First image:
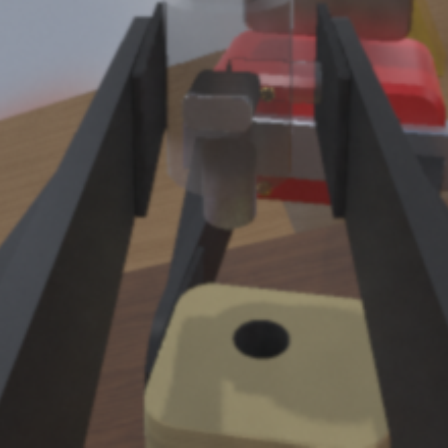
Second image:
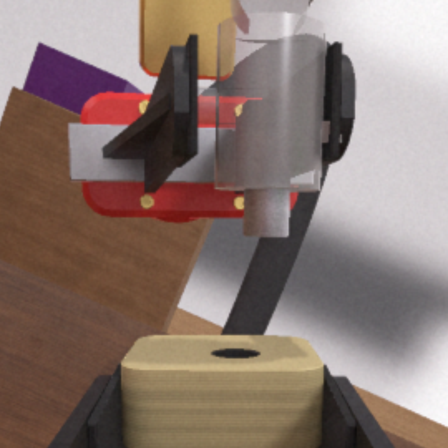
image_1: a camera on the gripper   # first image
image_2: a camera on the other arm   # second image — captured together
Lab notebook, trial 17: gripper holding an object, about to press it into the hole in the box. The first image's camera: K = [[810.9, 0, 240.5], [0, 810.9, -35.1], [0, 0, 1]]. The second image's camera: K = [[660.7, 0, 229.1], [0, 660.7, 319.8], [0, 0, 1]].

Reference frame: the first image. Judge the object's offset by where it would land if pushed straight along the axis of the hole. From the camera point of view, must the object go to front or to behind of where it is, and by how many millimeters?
To front, 1 mm
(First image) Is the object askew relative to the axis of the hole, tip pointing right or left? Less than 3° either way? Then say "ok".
ok
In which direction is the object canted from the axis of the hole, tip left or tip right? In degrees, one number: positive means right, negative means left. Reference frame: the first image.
0.8
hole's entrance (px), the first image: (261, 338)
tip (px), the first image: (230, 214)
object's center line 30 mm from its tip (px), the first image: (228, 48)
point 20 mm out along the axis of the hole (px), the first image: (263, 238)
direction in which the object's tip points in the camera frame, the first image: [0.01, 0.97, 0.25]
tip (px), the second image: (265, 236)
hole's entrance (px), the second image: (235, 353)
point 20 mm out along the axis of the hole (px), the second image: (236, 255)
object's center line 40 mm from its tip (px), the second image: (271, 24)
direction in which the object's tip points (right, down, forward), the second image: [-0.02, 0.99, 0.15]
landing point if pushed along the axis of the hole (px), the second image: (263, 353)
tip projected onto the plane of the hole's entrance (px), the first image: (229, 334)
